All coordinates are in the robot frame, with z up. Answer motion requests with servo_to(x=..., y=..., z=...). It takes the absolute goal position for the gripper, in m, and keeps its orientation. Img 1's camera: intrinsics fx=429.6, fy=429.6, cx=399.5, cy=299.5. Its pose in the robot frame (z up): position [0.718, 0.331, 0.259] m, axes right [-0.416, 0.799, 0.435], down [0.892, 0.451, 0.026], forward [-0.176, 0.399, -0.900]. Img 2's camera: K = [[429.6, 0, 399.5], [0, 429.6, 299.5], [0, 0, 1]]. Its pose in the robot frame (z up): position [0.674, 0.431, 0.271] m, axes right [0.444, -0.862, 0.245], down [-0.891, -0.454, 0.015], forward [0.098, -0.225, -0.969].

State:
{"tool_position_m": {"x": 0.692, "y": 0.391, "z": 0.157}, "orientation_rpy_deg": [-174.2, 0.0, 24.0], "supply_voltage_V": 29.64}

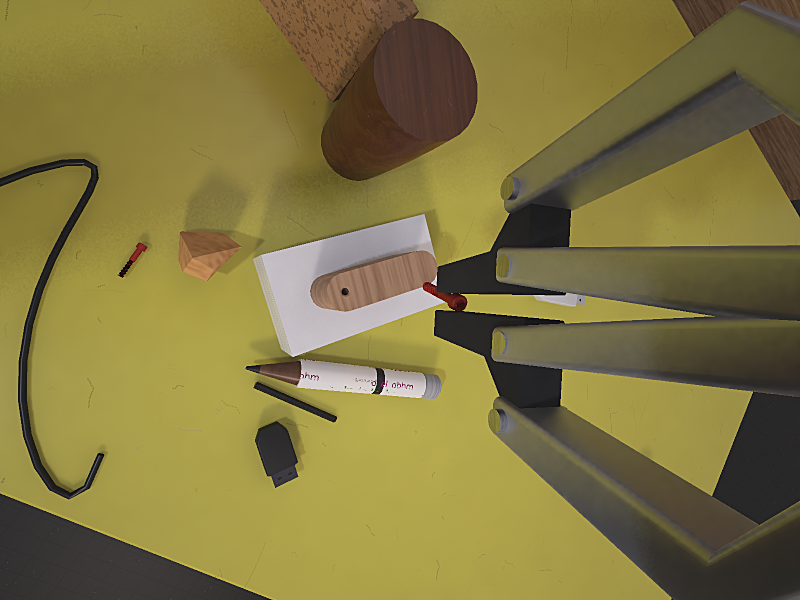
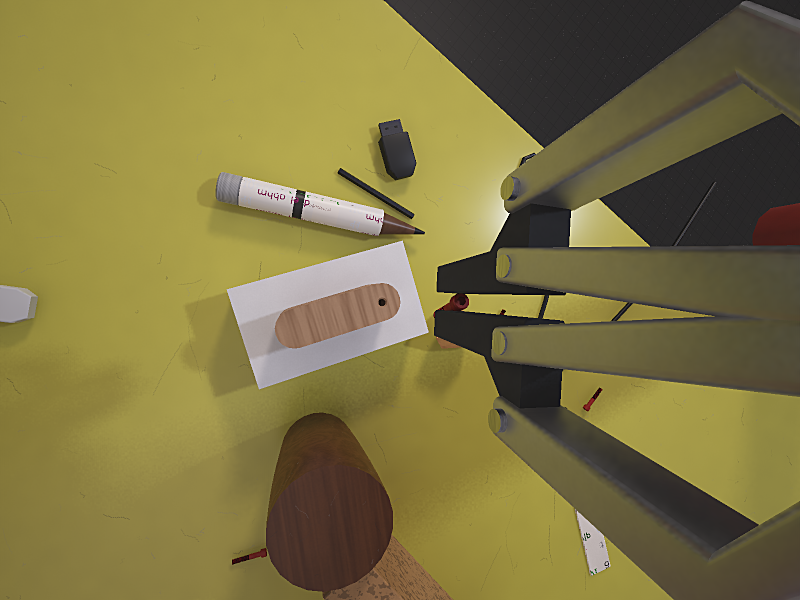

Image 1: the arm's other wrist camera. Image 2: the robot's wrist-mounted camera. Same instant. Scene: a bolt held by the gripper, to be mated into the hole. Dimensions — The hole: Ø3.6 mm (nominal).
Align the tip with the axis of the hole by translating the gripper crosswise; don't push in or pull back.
servo_to(x=0.694, y=0.393, z=0.157)
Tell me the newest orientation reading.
[-174.2, 0.0, 24.0]
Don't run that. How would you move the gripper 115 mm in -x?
servo_to(x=0.577, y=0.391, z=0.157)
